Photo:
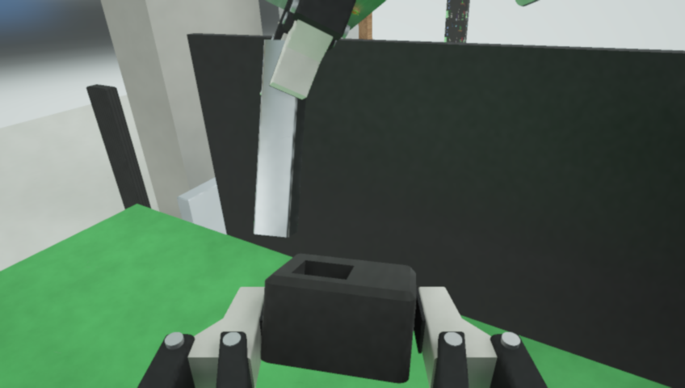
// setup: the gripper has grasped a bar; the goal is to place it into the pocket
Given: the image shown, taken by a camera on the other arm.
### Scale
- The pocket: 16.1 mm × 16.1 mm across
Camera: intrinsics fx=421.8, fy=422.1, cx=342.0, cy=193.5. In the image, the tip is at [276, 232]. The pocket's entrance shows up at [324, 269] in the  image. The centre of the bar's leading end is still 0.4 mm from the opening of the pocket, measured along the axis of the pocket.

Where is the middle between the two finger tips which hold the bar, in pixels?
[281, 95]
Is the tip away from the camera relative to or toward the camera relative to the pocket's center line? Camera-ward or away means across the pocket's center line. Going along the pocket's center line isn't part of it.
Away
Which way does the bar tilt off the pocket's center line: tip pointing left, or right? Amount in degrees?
0°
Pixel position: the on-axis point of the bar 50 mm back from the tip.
[283, 112]
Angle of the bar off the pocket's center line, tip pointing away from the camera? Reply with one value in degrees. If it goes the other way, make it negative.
0
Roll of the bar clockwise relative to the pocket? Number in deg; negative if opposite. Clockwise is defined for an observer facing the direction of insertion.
-1
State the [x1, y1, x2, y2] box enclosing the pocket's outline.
[291, 260, 354, 279]
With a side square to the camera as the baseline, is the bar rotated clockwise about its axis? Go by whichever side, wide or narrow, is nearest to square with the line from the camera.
Yes
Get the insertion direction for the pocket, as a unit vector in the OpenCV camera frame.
[-0.07, 0.99, 0.09]
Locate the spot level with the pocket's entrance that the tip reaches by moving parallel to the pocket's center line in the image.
[276, 233]
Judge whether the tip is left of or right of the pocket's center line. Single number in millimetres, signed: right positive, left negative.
-17.7
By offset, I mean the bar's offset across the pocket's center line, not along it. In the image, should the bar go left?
No
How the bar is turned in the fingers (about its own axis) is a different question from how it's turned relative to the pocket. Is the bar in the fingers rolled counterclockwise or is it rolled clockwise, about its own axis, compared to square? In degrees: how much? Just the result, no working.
Clockwise, 27°
